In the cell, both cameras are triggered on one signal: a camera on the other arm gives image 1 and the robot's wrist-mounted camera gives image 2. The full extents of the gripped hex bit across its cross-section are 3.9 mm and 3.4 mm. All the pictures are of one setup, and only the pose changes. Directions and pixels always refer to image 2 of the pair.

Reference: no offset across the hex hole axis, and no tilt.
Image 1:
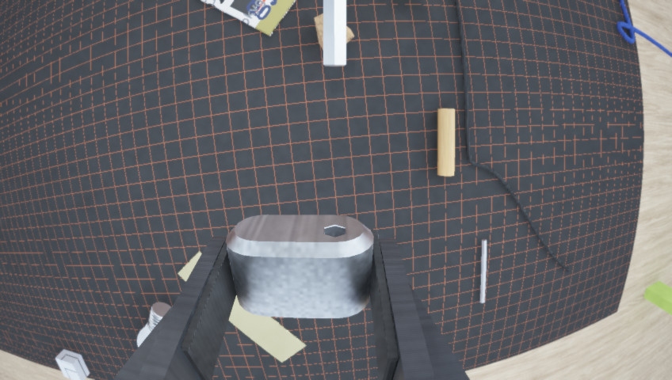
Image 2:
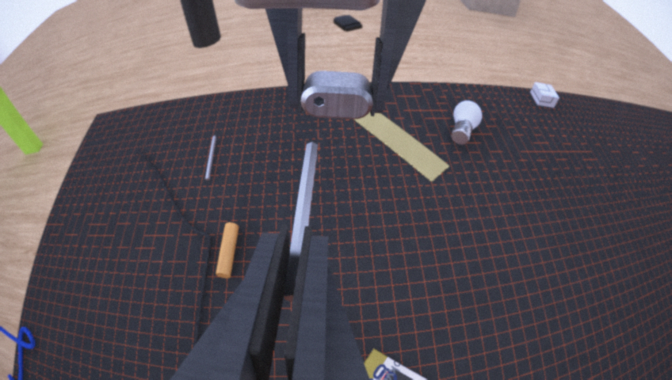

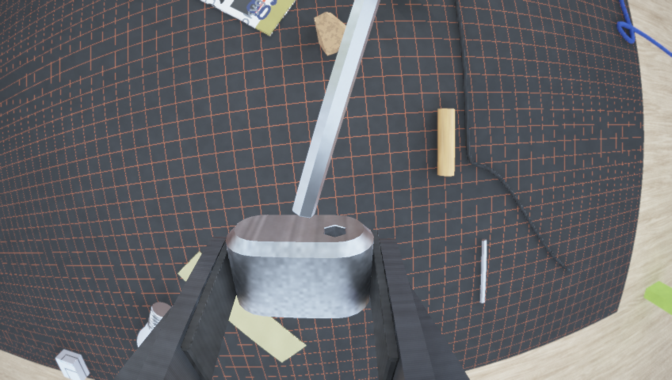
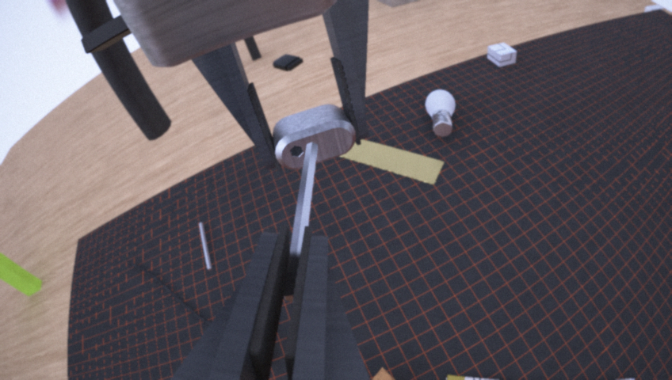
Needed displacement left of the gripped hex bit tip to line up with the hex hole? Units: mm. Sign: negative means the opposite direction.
5.2
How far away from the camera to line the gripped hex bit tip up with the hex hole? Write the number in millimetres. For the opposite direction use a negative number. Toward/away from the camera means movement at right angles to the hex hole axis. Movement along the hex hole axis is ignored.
2.8
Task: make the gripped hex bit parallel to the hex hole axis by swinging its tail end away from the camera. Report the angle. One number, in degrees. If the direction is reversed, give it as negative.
-5
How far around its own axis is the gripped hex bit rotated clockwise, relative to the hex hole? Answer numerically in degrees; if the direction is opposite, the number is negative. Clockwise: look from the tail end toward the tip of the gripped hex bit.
15
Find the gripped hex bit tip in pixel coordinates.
[312, 146]
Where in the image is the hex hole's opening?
[296, 151]
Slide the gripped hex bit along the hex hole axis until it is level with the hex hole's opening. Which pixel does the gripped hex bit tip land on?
[309, 139]

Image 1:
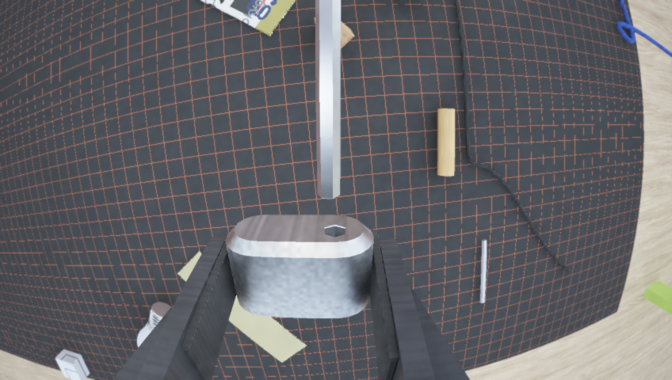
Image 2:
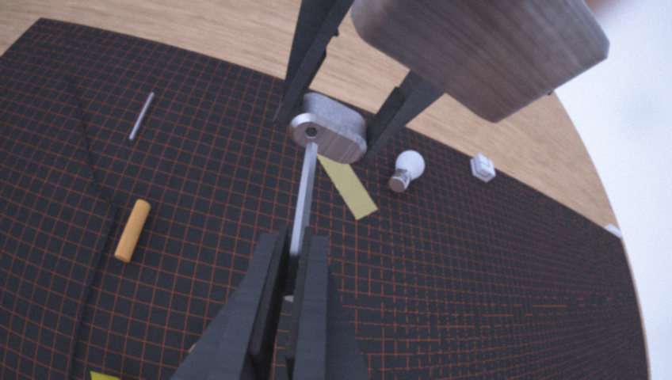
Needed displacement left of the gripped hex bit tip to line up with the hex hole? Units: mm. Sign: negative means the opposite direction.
0.9
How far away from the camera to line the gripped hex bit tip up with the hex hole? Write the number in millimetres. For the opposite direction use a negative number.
-0.4
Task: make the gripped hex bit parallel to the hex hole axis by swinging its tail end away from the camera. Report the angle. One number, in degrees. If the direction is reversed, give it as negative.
0
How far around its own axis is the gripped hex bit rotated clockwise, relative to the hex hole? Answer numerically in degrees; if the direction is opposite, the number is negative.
-22
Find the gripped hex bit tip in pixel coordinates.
[312, 146]
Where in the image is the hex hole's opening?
[311, 132]
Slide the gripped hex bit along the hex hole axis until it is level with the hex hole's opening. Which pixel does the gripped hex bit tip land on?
[314, 133]

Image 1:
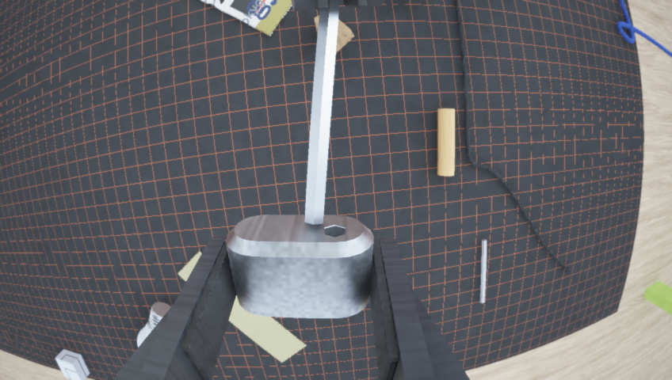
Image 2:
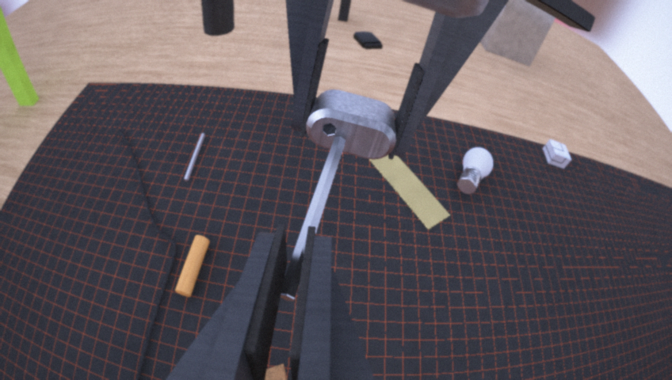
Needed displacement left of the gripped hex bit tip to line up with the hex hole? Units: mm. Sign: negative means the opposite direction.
3.9
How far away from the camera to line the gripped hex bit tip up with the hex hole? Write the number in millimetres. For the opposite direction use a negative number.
-2.7
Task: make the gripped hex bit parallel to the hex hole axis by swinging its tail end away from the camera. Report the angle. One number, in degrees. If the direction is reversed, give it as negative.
-9
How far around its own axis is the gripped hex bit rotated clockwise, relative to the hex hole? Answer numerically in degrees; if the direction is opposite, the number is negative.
-2
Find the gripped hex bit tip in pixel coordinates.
[339, 140]
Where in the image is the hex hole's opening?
[329, 129]
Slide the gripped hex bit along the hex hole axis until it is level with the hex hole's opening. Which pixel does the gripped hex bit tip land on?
[340, 139]

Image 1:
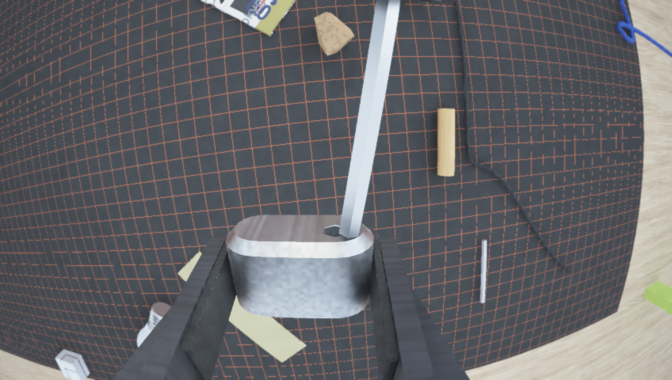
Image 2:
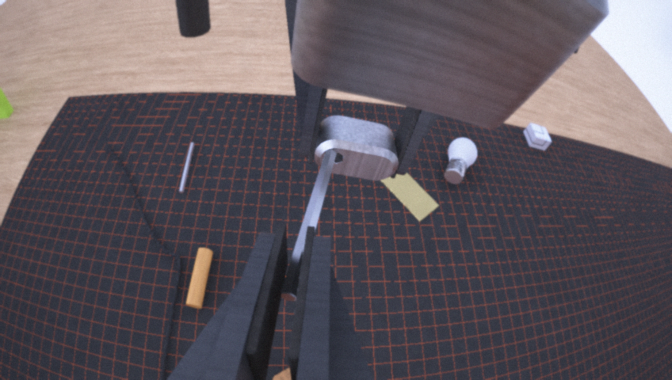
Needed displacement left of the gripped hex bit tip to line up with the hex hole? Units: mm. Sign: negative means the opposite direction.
-2.1
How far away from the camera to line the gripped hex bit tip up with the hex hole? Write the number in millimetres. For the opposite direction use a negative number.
1.9
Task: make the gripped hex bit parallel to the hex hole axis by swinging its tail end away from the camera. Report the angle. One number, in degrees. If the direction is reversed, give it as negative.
3
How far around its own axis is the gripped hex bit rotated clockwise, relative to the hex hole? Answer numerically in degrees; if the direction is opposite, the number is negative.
4
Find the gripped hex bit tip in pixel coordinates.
[330, 153]
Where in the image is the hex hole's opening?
[337, 158]
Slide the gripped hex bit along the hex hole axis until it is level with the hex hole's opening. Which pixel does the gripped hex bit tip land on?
[330, 153]
